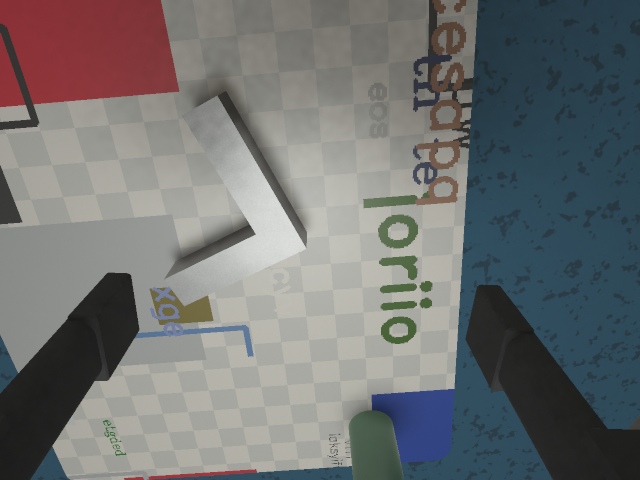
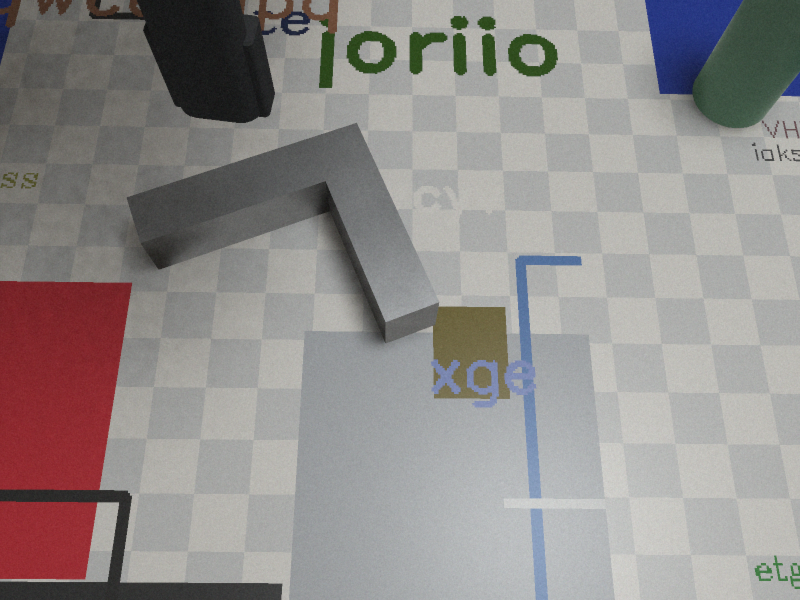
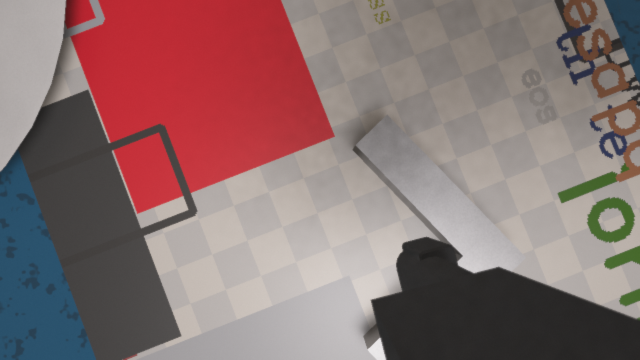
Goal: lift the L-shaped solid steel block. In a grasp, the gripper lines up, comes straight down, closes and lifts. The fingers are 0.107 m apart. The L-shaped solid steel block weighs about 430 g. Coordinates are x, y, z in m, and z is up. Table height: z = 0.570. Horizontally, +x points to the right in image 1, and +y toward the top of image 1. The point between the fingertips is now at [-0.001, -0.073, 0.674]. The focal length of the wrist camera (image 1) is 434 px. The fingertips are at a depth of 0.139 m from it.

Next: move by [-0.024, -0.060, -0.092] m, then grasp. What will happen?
It slips out as the fingers close.

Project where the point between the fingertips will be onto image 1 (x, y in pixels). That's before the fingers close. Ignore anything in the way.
[268, 308]

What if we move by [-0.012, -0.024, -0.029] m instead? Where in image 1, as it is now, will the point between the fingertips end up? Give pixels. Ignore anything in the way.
[277, 319]

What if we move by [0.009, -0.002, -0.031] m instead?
[331, 267]

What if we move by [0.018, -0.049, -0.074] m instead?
[343, 308]

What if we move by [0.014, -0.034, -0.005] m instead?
[344, 381]
